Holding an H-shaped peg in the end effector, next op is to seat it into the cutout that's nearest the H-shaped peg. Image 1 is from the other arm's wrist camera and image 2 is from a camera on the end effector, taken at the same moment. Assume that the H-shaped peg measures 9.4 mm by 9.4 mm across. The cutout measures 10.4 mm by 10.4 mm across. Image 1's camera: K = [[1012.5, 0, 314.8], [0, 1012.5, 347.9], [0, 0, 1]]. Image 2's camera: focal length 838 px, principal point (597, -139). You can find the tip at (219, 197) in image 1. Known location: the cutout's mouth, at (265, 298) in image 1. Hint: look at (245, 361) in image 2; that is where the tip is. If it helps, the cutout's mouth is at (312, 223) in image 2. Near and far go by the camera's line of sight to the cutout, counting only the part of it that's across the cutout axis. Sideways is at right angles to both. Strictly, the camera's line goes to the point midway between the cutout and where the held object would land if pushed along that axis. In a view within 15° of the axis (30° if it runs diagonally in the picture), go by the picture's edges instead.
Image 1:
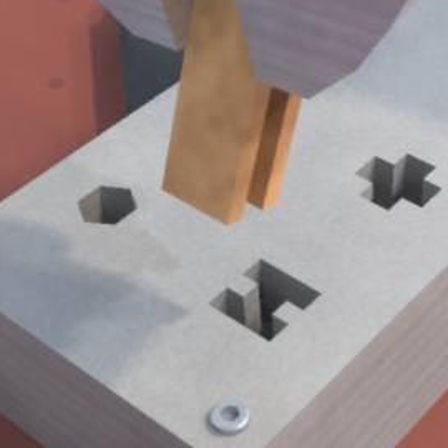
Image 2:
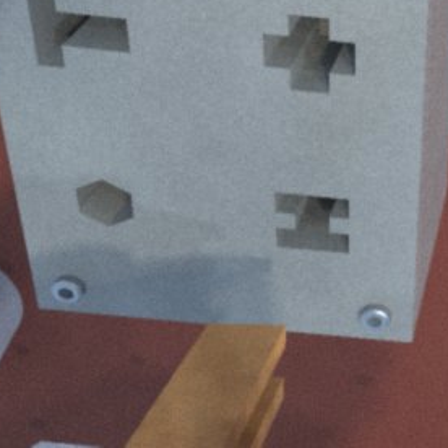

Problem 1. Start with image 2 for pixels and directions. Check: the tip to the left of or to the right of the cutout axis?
left
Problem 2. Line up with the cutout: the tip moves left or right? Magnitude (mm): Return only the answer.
1 mm right
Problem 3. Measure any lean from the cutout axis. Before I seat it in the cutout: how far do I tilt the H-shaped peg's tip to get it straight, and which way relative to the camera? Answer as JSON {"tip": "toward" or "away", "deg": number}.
{"tip": "toward", "deg": 21}
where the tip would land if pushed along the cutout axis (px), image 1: (232, 307)
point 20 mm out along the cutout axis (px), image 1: (256, 178)
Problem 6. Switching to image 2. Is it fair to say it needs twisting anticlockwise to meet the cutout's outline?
No
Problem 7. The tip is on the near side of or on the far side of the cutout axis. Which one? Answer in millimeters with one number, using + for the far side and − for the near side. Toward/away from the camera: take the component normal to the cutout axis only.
4
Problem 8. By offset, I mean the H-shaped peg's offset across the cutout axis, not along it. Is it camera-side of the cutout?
No.
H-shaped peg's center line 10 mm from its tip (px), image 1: (236, 115)
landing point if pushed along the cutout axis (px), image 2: (296, 240)
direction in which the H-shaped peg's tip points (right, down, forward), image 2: [-0.06, -0.04, 1.00]
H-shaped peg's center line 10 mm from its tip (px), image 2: (214, 417)
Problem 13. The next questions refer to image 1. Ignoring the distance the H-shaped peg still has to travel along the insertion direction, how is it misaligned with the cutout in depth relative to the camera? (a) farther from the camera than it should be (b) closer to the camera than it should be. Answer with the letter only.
b
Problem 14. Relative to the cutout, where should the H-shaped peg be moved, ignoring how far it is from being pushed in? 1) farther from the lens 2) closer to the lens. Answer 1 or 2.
1
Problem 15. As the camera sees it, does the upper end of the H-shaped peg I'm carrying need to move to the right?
No
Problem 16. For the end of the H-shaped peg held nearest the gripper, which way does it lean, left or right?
right
